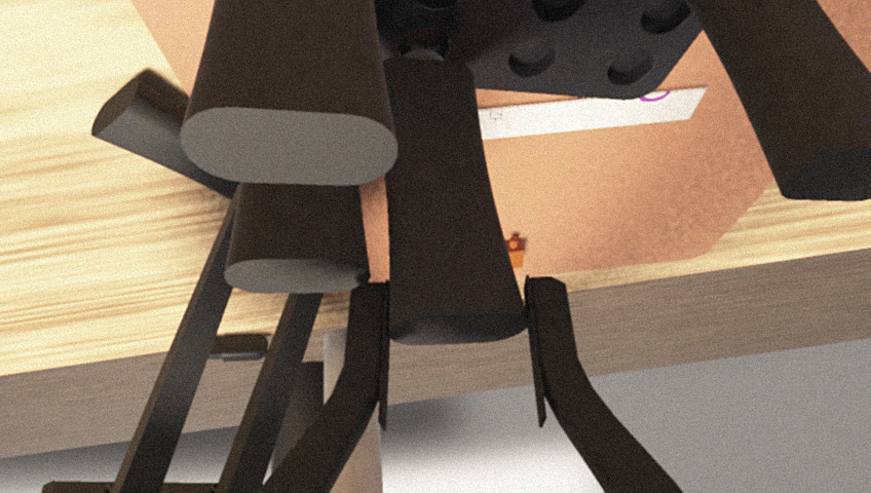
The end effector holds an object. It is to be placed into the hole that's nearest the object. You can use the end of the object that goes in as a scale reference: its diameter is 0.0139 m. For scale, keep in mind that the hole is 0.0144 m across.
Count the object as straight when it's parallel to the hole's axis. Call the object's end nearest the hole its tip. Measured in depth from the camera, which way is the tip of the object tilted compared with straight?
Away from the camera
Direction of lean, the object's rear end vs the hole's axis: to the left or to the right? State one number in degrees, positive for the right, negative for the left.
1
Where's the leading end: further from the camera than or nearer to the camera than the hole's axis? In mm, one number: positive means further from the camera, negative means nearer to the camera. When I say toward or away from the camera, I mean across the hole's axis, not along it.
0
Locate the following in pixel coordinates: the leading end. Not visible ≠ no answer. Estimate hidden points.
[420, 68]
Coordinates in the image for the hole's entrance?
[424, 48]
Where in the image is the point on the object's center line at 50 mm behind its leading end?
[443, 216]
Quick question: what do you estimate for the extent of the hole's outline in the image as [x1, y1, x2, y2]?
[399, 27, 449, 68]
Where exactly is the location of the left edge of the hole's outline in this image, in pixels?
[399, 52]
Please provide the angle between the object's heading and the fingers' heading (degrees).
7°
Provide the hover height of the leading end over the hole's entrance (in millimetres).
8 mm
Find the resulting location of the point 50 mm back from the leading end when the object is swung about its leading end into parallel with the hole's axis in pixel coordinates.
[441, 221]
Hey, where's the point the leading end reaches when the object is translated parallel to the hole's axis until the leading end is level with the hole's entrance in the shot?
[418, 49]
